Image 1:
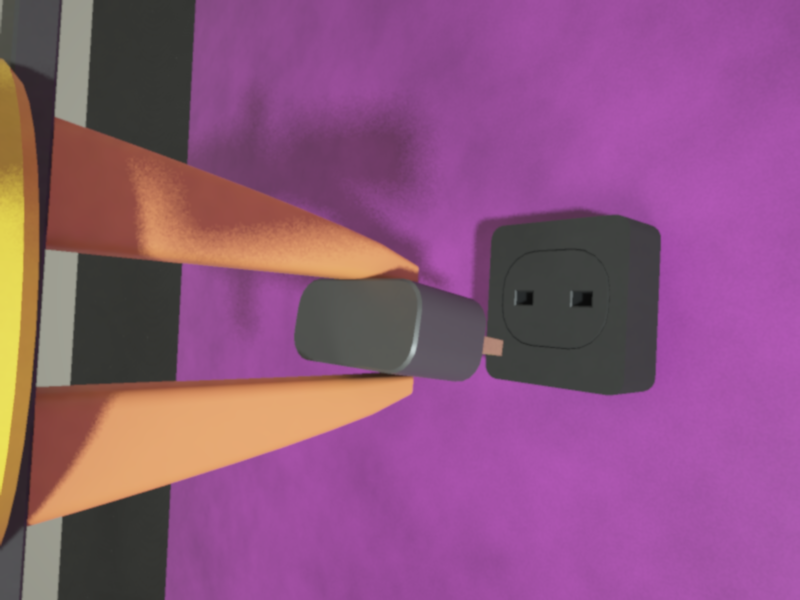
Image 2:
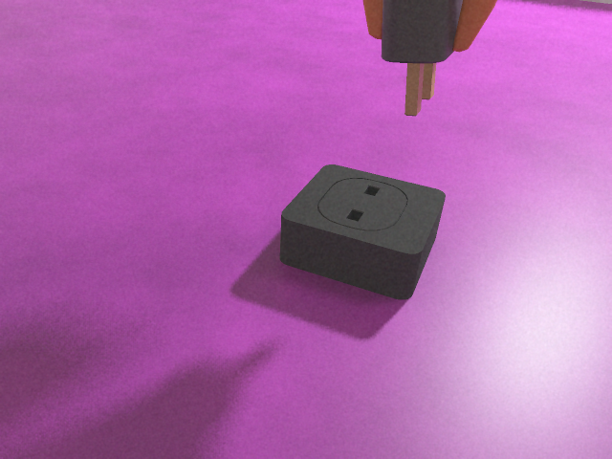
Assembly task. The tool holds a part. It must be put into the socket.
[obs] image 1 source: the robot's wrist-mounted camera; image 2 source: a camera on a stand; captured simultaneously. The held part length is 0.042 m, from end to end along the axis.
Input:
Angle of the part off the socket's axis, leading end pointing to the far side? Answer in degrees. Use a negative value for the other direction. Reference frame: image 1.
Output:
3
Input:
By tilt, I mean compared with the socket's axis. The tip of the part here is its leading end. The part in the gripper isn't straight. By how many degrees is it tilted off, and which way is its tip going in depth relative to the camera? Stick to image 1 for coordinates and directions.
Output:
3°, tip away from the camera
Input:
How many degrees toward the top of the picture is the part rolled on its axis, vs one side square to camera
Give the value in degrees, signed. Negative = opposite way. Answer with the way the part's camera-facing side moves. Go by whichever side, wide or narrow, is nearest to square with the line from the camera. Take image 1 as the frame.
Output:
5
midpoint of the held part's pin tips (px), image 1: [461, 344]
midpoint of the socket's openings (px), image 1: [551, 298]
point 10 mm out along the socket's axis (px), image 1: [534, 296]
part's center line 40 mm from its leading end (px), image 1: [355, 322]
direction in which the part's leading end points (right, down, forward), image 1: [0.69, 0.18, 0.71]
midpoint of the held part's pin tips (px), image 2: [420, 105]
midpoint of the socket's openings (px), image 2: [363, 202]
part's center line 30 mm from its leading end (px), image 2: [426, 13]
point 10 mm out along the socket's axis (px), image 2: [366, 180]
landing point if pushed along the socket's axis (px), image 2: [400, 211]
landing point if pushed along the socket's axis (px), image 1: [548, 344]
